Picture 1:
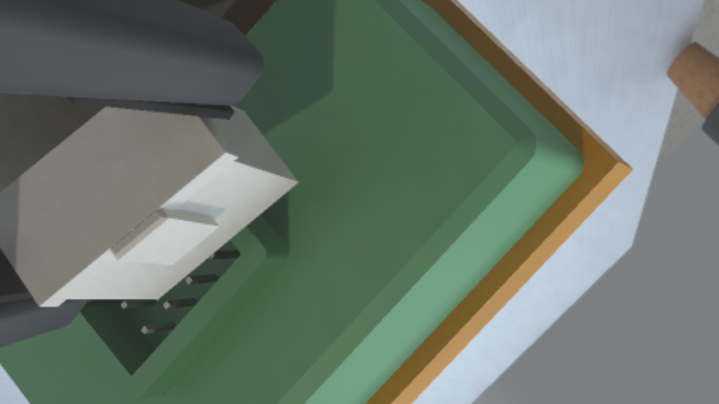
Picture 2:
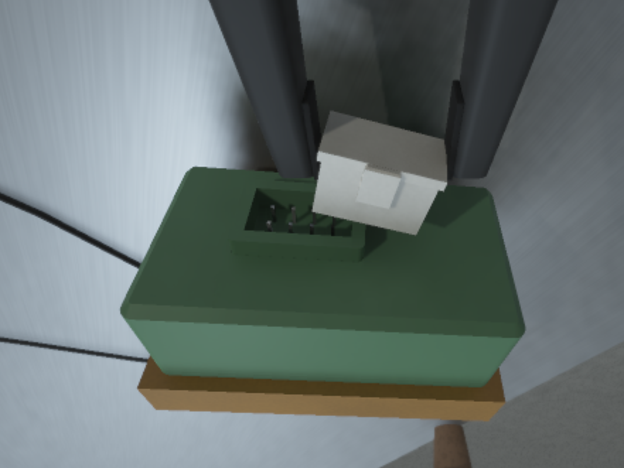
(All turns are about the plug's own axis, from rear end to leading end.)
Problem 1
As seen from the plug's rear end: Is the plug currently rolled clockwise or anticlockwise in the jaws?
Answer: clockwise

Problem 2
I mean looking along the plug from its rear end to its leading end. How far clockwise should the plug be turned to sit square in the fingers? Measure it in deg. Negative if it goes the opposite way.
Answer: -5

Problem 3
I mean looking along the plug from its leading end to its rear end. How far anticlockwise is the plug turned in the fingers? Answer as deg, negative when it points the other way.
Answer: 5

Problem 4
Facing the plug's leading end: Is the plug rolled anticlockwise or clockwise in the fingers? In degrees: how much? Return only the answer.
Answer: anticlockwise, 5°
